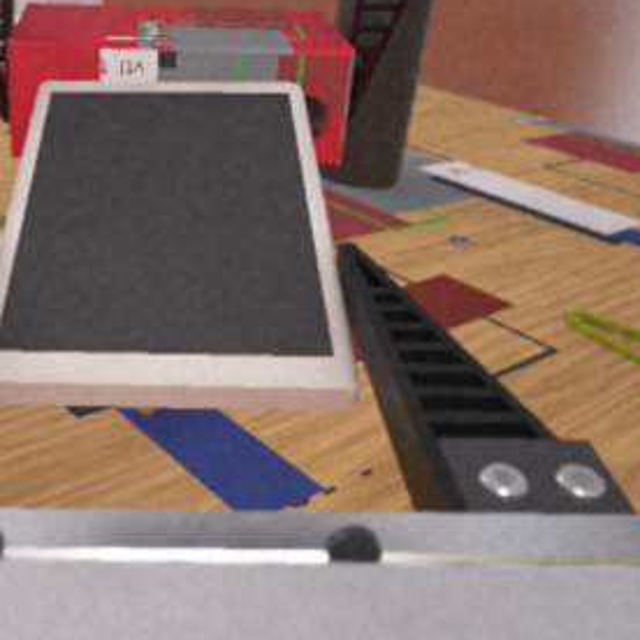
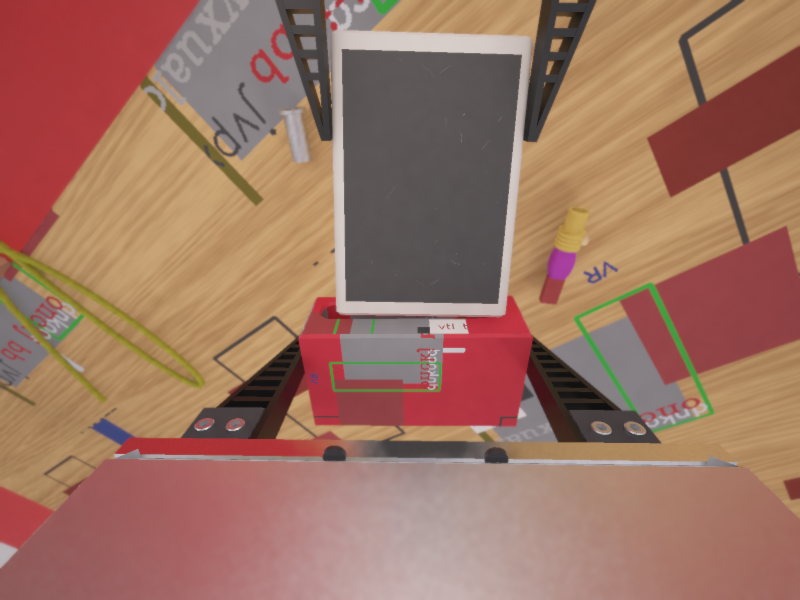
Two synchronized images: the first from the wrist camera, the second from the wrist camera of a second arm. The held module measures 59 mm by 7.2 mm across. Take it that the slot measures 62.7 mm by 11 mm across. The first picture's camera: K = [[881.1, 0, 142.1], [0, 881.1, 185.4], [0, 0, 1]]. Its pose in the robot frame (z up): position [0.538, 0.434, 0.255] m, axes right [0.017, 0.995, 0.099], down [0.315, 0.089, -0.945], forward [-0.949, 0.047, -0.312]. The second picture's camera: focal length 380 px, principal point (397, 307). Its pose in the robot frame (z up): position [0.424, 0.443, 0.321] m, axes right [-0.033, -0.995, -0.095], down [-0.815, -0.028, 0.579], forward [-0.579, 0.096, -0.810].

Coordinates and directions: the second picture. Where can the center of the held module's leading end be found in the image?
(420, 313)
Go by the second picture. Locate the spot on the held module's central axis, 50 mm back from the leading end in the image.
(426, 162)
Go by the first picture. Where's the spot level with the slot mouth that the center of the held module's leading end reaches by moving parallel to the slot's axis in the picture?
(169, 90)
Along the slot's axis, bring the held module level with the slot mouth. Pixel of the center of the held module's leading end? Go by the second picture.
(420, 318)
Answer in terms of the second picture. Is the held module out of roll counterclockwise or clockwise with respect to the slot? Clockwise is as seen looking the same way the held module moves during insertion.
counterclockwise
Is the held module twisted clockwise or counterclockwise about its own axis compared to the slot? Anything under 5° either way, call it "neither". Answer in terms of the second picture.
neither
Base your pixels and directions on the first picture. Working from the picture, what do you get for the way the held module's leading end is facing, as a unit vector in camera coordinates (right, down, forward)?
[0.04, -0.62, 0.78]
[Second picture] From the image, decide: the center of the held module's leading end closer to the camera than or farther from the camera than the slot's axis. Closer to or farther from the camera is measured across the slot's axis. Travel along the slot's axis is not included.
closer
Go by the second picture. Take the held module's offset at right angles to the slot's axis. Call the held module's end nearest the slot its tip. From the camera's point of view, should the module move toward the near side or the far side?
Toward the far side.
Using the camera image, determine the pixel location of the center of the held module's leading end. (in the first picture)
(169, 93)
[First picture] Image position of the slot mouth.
(190, 118)
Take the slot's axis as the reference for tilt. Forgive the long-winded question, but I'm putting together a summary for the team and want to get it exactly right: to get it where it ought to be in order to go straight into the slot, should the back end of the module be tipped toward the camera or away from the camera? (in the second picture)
Toward
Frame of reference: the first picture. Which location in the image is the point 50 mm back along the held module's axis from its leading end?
(165, 242)
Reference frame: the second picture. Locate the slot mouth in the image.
(406, 309)
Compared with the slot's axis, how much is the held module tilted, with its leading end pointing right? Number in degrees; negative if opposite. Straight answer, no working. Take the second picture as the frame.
-2
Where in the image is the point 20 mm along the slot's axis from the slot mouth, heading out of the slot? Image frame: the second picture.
(405, 259)
